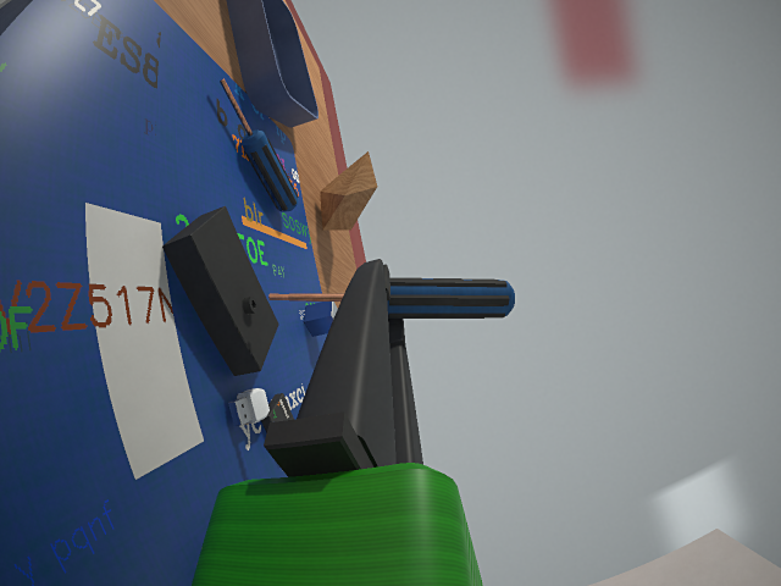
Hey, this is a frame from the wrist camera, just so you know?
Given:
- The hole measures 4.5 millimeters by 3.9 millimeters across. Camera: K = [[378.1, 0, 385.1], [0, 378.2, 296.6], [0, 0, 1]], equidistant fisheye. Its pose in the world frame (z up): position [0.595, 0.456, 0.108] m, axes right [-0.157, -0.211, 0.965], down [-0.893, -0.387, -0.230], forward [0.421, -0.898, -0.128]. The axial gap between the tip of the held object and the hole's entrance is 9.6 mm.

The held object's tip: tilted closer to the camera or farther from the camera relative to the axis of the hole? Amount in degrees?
11° closer
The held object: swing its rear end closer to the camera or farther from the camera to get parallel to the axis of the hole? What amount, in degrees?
11° closer
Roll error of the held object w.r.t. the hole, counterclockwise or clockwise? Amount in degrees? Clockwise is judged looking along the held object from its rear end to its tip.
Hard to tell from this view: somewhere between 11° clockwise and 64° counterclockwise. I'd look again from closer, or from another side.
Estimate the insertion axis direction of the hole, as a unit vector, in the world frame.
[0.00, 0.00, -1.00]
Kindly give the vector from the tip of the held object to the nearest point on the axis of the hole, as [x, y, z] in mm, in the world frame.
[-1.1, -1.3, 0.0]
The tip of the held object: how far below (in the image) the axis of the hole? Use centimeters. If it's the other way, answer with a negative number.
-0.15
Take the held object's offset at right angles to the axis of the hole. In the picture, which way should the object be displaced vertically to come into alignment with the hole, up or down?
Down
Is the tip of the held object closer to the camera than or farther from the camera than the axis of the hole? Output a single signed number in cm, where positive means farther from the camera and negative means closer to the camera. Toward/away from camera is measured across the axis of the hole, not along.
-0.06
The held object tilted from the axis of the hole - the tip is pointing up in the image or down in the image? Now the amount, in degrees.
15° up
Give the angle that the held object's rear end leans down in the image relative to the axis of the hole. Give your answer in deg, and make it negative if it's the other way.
15
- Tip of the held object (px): (269, 297)
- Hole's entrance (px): (253, 304)
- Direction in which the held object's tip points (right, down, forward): [-1.00, -0.01, -0.08]
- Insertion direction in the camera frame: [-0.96, 0.23, 0.13]
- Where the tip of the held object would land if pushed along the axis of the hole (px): (252, 301)
